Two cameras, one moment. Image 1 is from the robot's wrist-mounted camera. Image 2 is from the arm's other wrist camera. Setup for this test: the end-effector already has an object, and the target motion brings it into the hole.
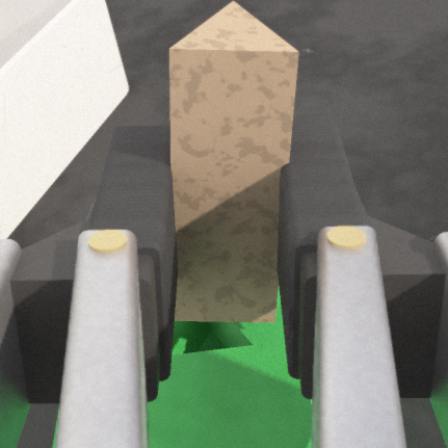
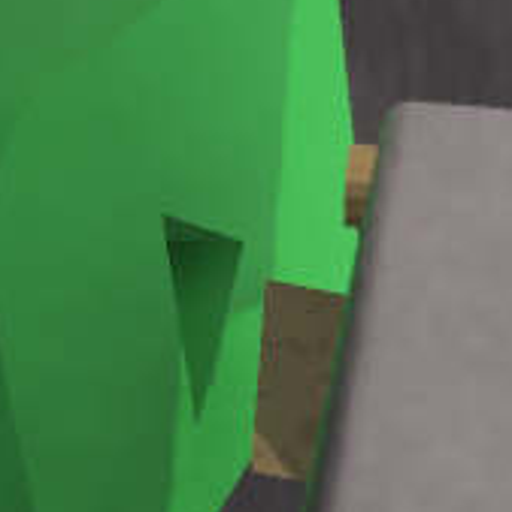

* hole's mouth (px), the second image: [202, 295]
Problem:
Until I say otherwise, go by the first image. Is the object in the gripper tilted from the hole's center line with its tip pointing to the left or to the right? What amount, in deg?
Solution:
left, 11°
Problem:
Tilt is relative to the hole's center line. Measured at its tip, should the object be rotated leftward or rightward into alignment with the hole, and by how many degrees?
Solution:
Rightward, 11°
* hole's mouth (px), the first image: [199, 328]
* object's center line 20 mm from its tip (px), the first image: [227, 207]
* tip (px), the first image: [223, 300]
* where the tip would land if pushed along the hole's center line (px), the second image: [214, 348]
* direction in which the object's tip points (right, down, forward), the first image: [-0.03, 0.80, 0.60]
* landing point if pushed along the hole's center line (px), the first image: [228, 321]
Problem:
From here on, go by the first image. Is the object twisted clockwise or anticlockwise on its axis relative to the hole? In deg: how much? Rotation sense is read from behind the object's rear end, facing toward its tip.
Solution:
clockwise, 1°
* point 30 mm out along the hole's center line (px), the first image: [163, 191]
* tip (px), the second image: [276, 349]
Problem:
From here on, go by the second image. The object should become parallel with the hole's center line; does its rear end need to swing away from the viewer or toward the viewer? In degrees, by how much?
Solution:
toward, 5°
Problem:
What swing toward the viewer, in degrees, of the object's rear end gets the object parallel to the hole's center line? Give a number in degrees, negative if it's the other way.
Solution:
5
